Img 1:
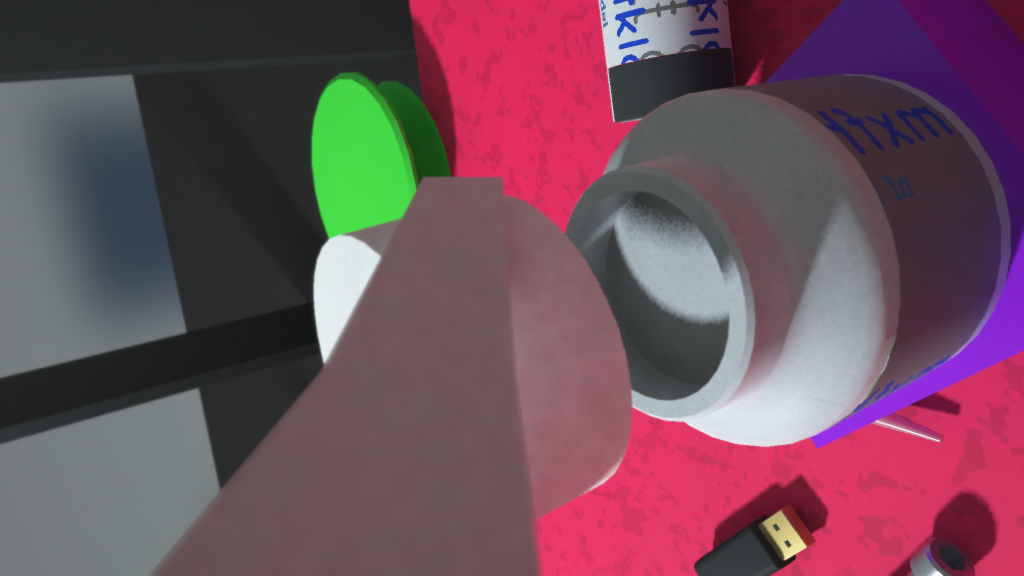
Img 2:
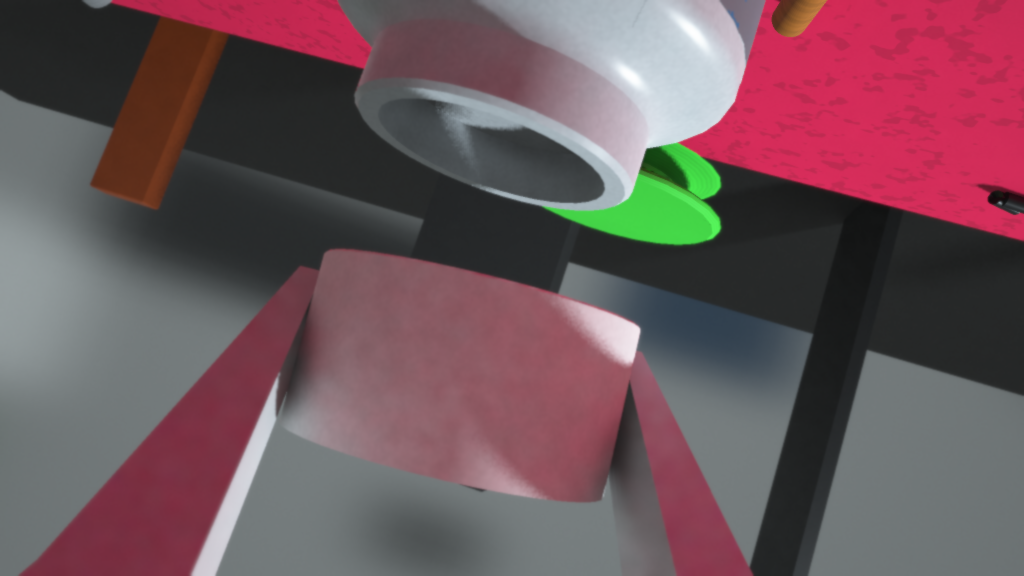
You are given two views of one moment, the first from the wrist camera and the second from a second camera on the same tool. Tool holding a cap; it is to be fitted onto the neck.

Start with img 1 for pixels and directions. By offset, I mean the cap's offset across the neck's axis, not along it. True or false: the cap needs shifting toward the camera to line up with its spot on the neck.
True
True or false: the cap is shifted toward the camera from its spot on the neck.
False
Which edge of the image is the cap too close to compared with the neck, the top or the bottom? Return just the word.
bottom
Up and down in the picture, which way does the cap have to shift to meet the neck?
Up
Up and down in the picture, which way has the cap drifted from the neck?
Down
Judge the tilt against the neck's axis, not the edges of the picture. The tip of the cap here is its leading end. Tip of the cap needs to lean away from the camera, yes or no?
Yes
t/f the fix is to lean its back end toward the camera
true
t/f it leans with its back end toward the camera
false
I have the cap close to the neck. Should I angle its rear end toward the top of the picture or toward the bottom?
Top
